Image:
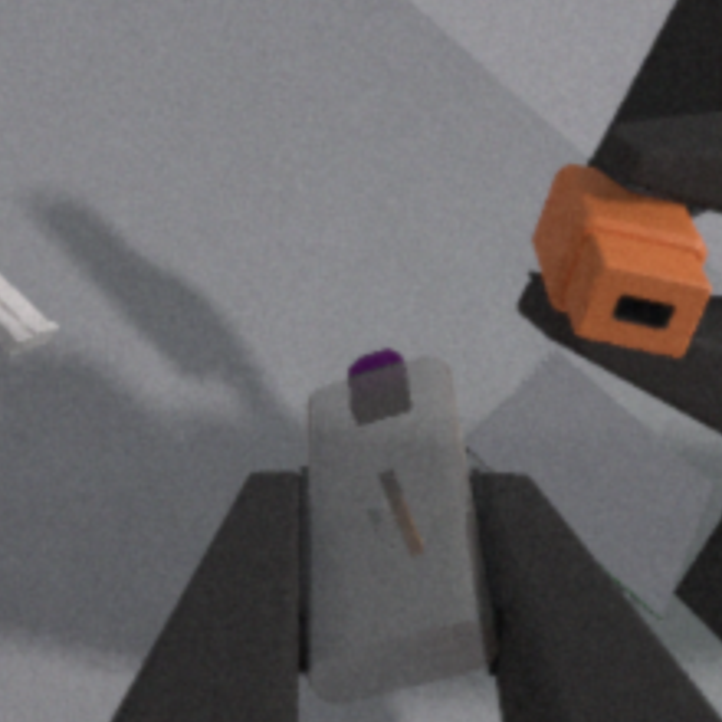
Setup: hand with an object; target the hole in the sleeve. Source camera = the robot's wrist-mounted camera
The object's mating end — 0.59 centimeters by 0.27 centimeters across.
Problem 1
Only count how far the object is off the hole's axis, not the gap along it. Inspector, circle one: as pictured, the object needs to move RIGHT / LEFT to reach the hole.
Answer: Right

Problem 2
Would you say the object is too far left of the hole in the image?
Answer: Yes

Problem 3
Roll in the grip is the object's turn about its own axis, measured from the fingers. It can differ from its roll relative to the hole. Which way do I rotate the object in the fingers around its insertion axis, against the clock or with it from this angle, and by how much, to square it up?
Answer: With the clock, 20.2°

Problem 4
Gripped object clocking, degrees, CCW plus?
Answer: +20.2°

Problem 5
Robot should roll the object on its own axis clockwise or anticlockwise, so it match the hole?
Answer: clockwise

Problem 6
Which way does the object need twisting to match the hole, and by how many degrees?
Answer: Clockwise, 33.5°

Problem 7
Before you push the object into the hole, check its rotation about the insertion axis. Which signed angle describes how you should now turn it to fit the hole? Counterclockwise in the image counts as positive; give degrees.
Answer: -33.5°
